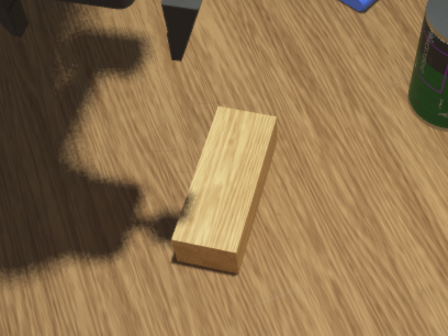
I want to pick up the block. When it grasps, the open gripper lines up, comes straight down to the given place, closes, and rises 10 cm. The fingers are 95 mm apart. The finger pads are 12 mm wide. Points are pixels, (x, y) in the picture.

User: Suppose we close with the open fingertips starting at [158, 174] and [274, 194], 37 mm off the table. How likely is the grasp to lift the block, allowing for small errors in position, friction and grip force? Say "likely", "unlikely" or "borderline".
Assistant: borderline
